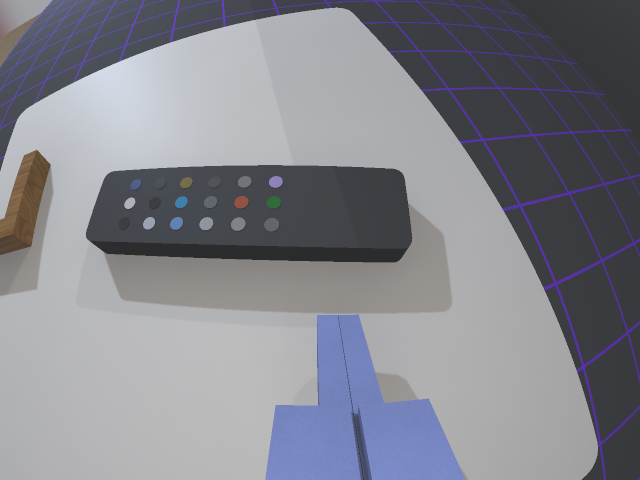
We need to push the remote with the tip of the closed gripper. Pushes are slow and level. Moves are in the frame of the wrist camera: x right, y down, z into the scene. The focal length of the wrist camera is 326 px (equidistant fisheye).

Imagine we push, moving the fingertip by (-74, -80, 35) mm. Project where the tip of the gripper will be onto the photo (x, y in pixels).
(201, 170)

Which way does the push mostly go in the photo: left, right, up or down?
up

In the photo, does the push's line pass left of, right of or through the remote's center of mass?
Through it

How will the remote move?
It slides along with almost no turn.

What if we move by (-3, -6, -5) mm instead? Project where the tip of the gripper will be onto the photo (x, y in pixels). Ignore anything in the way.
(331, 325)

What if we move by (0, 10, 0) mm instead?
(336, 357)
